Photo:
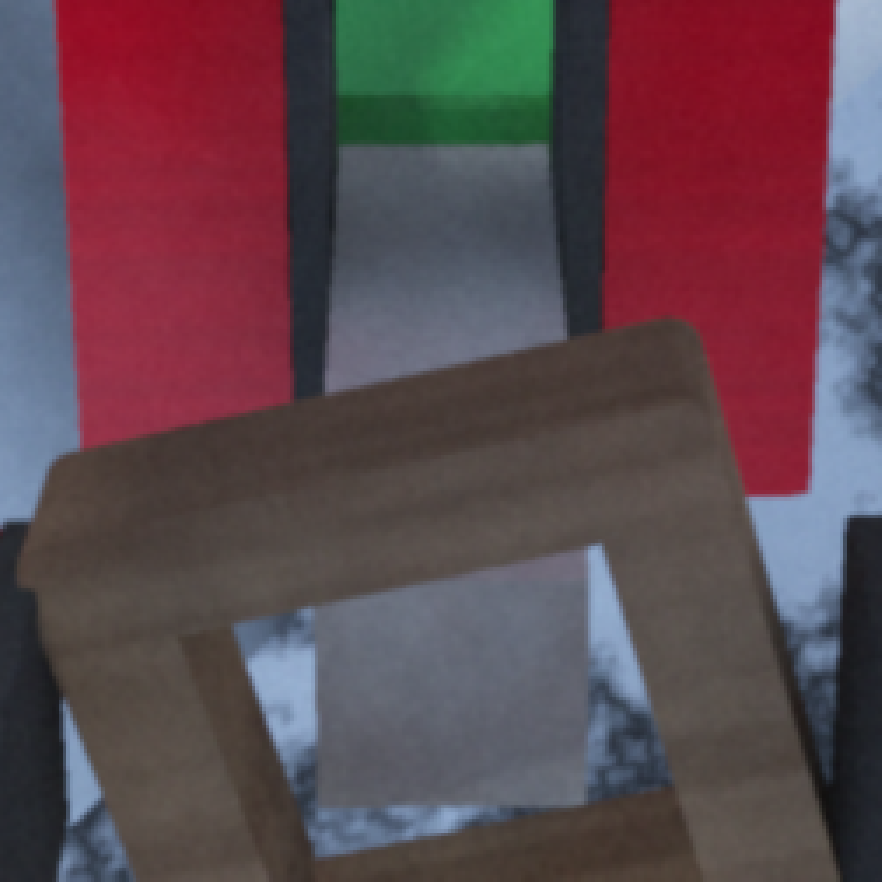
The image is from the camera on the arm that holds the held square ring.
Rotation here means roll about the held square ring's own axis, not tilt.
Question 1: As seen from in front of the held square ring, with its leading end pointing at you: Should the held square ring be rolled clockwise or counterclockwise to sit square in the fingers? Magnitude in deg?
Counterclockwise, 15.7°
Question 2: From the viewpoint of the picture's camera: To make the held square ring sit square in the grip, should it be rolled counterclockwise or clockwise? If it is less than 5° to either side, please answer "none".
Clockwise
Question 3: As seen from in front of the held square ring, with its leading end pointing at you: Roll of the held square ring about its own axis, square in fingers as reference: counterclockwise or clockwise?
Clockwise
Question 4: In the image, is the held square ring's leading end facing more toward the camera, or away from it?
Away
